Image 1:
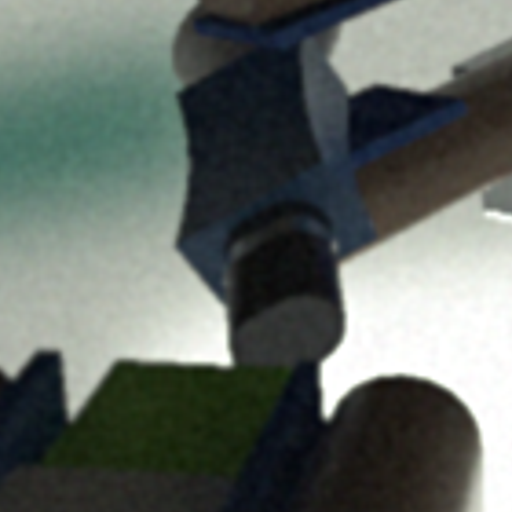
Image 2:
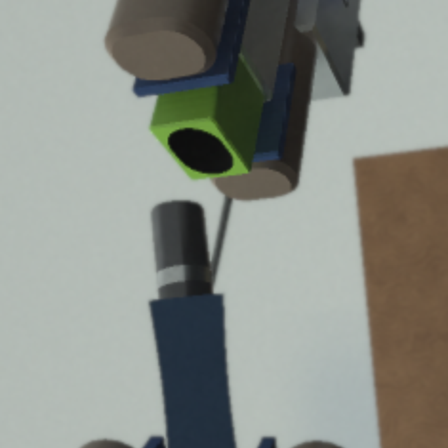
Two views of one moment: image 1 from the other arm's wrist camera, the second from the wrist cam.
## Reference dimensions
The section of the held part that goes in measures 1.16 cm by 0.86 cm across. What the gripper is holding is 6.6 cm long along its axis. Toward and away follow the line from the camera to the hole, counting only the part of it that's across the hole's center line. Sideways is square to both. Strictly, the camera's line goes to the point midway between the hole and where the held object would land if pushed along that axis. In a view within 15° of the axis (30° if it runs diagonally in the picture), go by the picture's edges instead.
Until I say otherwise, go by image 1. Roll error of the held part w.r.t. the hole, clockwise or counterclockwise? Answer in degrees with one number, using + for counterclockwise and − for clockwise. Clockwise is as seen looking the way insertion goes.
-28
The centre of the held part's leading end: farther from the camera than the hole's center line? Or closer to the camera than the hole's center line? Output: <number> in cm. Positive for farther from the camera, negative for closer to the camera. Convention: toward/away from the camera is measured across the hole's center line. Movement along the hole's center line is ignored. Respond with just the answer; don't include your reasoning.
-0.15
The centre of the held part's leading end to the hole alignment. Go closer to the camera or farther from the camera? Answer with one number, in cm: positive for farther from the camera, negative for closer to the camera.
0.15
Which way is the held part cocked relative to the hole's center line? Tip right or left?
Right
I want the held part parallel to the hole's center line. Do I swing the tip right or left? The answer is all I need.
Left
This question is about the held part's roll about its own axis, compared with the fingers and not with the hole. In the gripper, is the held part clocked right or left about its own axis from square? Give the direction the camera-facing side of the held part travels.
Left
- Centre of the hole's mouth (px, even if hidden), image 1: x=209, y=426
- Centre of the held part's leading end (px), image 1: x=288, y=341
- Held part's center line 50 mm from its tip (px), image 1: x=263, y=96
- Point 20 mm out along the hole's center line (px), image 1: x=271, y=316
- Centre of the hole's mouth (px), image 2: x=201, y=152
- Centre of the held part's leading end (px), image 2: x=177, y=212
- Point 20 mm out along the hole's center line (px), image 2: x=180, y=247
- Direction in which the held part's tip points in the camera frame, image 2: [-0.17, -0.96, 0.24]
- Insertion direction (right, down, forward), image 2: [0.04, -0.88, 0.48]
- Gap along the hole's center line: 1.50 cm
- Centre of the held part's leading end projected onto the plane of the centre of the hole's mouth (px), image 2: x=193, y=141
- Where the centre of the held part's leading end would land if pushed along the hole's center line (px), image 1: x=243, y=426
